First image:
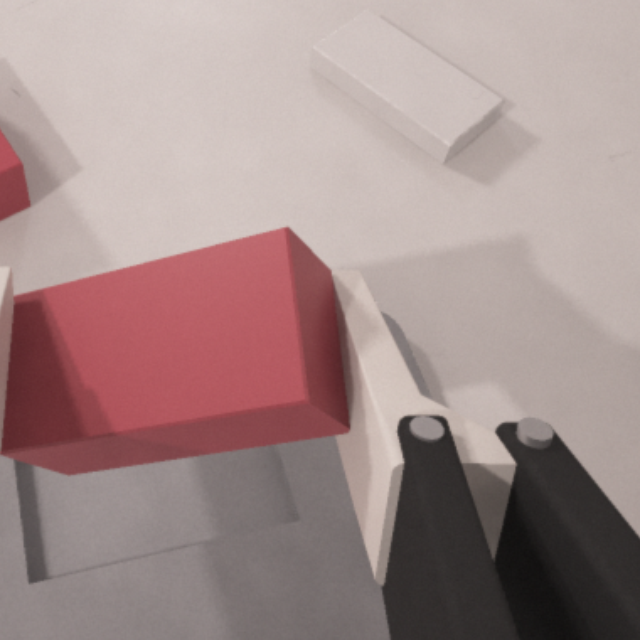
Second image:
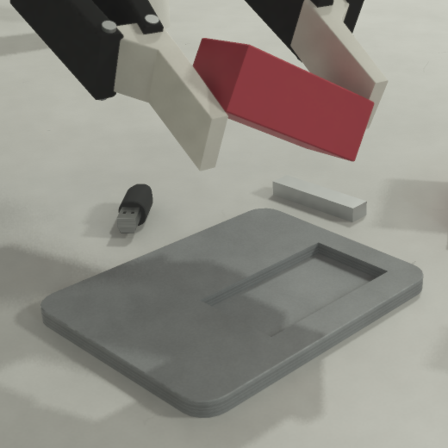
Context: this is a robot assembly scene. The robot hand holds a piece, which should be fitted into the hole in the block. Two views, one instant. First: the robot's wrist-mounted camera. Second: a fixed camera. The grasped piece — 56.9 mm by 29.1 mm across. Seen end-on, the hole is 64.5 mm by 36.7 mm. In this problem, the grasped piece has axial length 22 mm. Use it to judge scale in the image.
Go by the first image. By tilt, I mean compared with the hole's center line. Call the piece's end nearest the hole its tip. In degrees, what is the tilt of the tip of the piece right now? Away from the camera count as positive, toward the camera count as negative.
+10°
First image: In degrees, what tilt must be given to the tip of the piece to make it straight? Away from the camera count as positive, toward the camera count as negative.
-10°
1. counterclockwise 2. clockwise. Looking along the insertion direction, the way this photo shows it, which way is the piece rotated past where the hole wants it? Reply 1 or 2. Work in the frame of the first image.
2
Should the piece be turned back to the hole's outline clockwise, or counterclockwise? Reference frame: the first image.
counterclockwise
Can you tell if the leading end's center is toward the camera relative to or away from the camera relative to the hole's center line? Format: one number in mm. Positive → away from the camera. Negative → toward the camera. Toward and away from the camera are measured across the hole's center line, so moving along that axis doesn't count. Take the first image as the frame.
-3
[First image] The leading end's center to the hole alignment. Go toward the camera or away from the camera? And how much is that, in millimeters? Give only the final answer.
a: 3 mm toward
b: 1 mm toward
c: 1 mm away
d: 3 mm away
d
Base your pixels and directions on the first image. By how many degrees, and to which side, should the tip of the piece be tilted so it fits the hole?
28° to the left
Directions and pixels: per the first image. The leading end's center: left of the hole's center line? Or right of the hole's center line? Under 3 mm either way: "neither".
Right
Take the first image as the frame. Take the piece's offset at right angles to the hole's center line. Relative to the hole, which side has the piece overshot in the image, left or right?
Right
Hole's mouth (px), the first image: [150, 473]
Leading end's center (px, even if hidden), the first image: [198, 375]
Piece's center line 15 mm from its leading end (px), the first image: [160, 354]
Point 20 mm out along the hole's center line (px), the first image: [149, 442]
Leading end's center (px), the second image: [269, 132]
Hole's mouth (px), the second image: [297, 285]
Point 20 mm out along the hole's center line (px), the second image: [297, 237]
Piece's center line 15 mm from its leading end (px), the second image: [283, 90]
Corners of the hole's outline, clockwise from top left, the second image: [199, 300], [318, 242], [388, 271], [271, 337]
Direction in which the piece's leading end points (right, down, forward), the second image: [-0.32, 0.95, 0.02]
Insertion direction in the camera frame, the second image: [-0.02, 0.90, 0.43]
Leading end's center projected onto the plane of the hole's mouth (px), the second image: [271, 289]
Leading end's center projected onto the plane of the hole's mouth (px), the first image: [189, 485]
